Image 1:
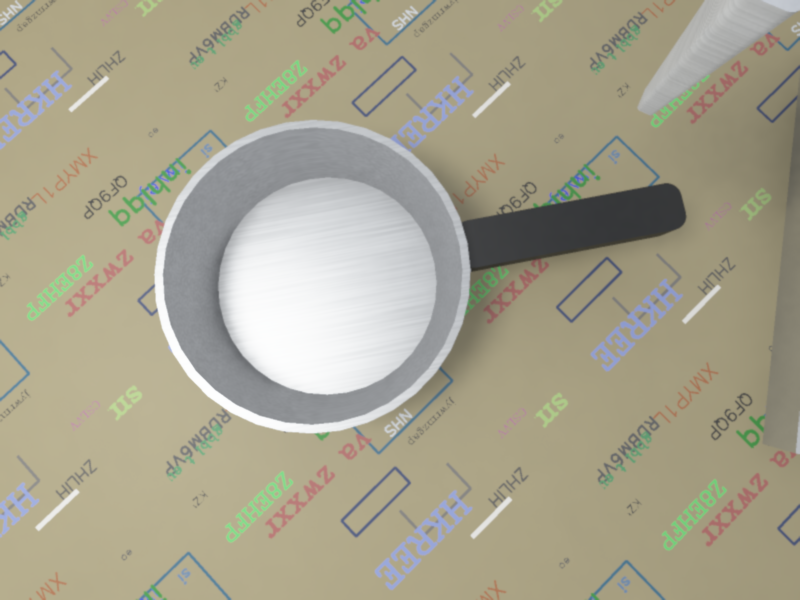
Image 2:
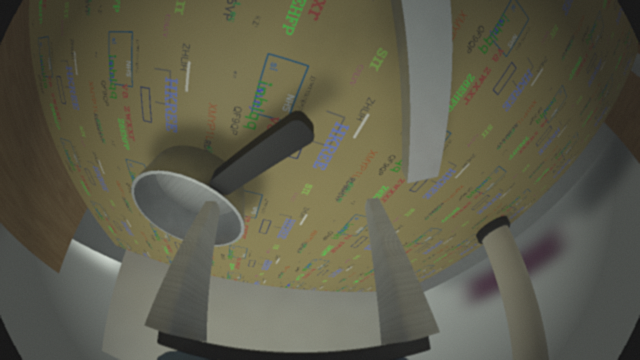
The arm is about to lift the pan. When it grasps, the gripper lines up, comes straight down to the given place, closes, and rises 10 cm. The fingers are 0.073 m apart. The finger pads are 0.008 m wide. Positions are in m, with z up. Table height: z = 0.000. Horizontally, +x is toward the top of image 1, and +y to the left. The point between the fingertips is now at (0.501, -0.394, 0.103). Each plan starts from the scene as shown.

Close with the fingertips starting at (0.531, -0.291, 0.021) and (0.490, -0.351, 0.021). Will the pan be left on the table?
Yes.

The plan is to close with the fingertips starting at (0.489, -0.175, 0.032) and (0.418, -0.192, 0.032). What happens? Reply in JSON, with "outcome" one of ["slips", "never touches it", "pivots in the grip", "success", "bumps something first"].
{"outcome": "bumps something first"}

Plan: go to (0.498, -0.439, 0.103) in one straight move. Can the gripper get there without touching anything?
Yes

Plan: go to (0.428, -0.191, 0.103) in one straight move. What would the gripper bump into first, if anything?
Nothing

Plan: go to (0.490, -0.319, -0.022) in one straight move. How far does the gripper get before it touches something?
About 0.094 m
